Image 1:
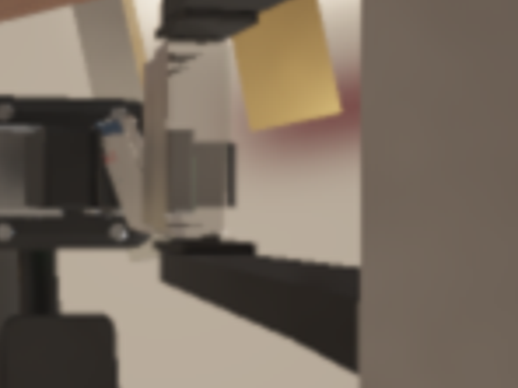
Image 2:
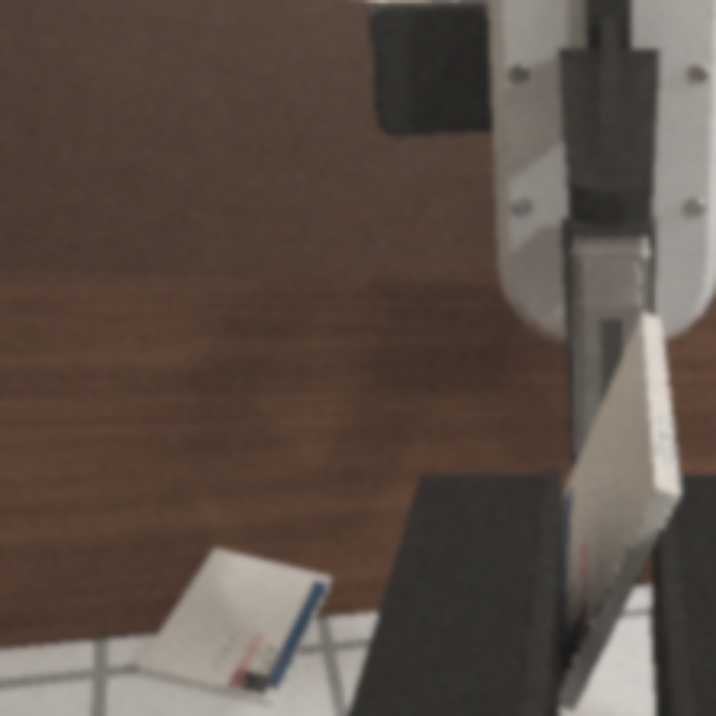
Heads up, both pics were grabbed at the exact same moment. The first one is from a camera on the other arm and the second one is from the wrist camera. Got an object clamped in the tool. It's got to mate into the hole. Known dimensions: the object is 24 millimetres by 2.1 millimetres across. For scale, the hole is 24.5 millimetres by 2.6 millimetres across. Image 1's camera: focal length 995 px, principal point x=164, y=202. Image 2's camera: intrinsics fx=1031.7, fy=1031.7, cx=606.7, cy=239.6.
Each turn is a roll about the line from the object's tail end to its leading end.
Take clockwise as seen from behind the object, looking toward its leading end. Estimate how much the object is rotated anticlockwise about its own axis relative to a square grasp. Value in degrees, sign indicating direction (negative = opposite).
-21
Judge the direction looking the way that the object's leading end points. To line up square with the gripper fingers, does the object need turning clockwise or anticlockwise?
anticlockwise
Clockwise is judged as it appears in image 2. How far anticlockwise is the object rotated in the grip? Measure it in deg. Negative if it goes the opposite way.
-21
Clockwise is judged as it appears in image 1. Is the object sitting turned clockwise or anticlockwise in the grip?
anticlockwise
